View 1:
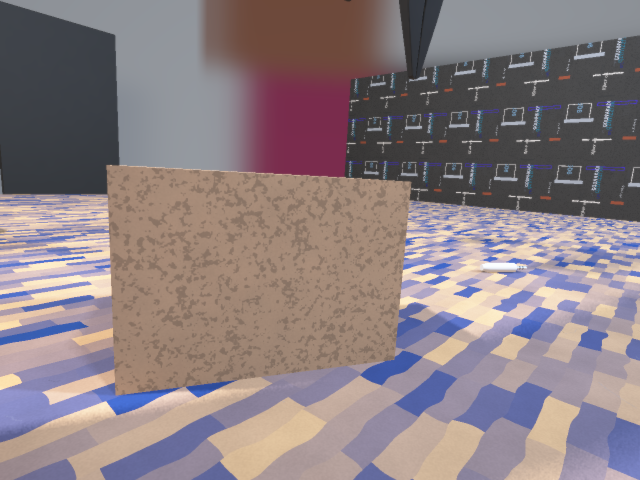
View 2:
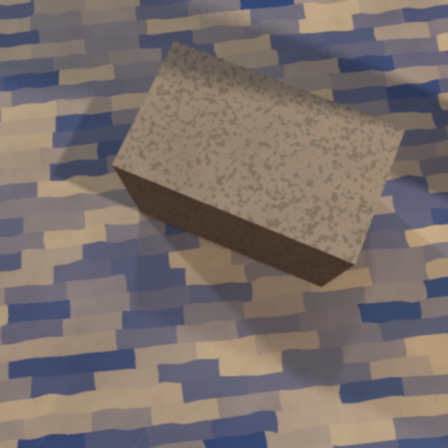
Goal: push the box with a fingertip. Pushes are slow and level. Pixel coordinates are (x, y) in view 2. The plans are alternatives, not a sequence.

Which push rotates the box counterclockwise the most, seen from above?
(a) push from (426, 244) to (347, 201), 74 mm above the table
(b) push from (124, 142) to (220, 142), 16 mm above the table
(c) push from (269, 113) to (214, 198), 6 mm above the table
(c)

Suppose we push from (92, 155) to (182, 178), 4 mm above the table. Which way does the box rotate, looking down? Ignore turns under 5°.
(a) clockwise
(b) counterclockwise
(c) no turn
c
